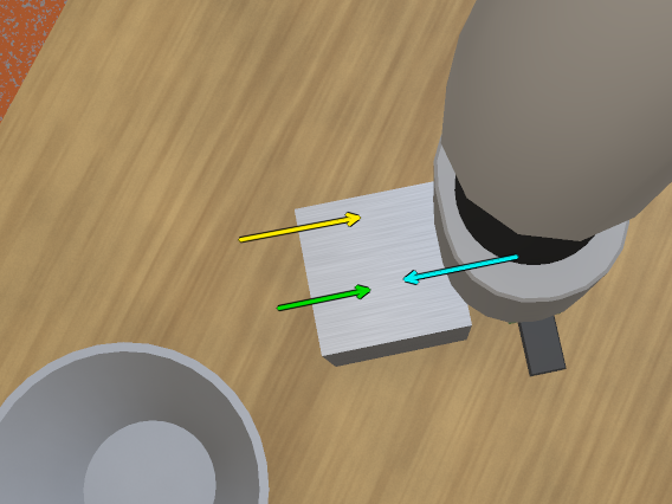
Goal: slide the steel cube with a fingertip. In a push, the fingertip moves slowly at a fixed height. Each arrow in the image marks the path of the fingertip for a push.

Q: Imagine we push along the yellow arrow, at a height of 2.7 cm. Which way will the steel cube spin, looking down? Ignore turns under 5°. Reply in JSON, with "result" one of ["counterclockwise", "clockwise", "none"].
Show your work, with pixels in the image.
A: The push goes from (240, 239) to (357, 217).
In the image, it goes mostly right.
The center of mass is at (385, 278).
The push's line passes above the center of mass.
Pushing right, above the center of mass, turns it clockwise.
Answer: {"result": "clockwise"}
